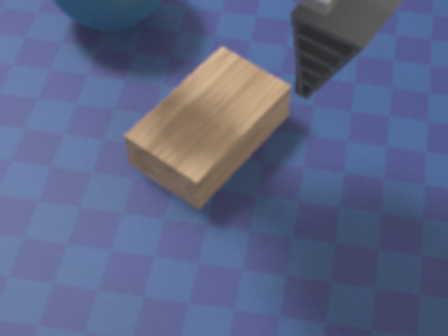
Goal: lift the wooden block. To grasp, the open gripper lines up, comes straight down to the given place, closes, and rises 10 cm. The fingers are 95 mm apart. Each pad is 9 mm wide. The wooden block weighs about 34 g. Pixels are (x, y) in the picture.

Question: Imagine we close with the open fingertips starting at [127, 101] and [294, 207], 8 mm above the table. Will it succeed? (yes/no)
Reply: yes
